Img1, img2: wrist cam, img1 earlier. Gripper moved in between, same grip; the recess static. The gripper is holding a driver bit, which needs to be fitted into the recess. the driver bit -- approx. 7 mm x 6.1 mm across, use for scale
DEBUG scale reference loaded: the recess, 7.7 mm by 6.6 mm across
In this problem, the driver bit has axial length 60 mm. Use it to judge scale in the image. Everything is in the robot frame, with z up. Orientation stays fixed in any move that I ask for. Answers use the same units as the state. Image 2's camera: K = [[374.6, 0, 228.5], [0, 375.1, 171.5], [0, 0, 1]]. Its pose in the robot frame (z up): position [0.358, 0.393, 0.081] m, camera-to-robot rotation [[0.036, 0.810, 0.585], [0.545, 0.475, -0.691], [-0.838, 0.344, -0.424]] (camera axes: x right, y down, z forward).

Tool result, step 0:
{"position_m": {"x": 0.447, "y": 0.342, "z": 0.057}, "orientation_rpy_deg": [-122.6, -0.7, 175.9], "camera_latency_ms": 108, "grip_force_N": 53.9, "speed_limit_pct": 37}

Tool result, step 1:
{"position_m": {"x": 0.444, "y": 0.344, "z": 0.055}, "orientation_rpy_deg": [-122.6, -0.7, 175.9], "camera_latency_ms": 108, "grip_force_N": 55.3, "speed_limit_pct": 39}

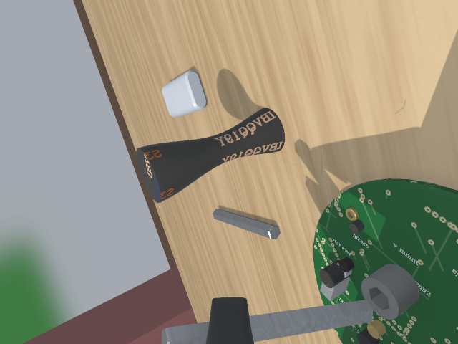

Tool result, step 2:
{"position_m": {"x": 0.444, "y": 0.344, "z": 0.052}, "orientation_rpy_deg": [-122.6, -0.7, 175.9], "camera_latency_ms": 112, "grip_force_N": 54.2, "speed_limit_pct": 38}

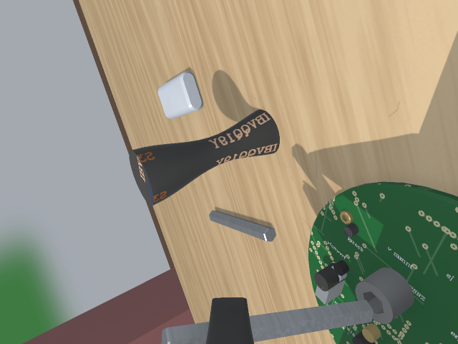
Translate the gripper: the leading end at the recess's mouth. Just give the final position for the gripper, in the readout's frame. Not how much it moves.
{"x": 0.441, "y": 0.344, "z": 0.050}

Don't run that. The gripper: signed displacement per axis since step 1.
{"x": 0.000, "y": 0.000, "z": -0.003}
